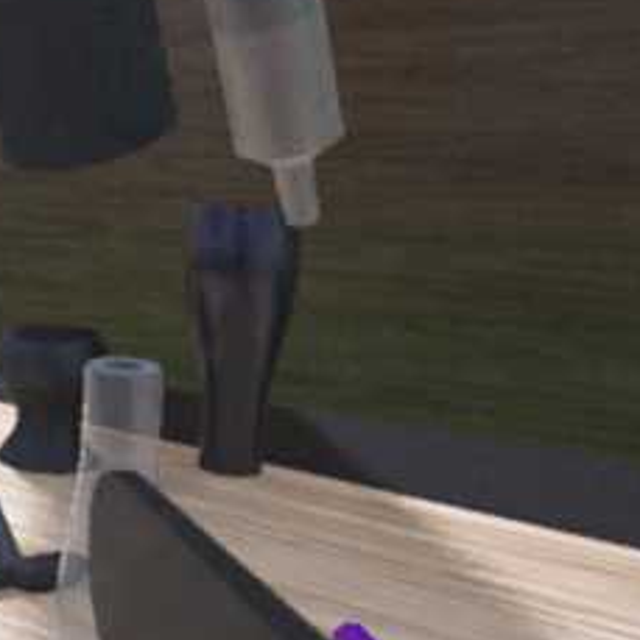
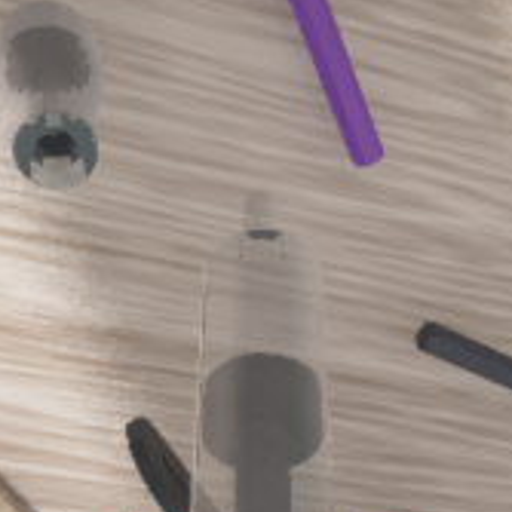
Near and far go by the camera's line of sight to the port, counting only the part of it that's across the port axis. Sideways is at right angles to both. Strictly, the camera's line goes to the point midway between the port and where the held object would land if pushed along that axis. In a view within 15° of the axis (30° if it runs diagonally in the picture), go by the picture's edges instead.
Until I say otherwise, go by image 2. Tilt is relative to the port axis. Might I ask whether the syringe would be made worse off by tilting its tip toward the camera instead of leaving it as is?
Yes
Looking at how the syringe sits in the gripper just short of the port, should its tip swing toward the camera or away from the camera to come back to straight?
Its tip should swing 17° away from the camera.
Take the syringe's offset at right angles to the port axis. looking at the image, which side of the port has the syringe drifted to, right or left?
right
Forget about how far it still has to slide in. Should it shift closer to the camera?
Yes
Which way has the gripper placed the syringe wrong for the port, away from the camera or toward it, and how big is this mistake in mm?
Away from the camera, 7 mm.
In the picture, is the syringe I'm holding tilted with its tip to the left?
No
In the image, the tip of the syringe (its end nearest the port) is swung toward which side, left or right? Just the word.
right
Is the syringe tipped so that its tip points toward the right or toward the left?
Its tip points toward the right.
